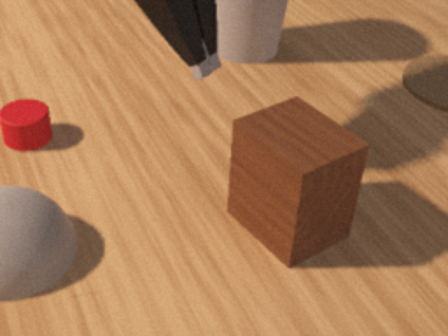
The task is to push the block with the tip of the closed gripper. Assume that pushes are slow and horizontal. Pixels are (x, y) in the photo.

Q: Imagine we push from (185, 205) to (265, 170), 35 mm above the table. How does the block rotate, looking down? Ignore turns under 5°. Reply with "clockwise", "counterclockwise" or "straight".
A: clockwise
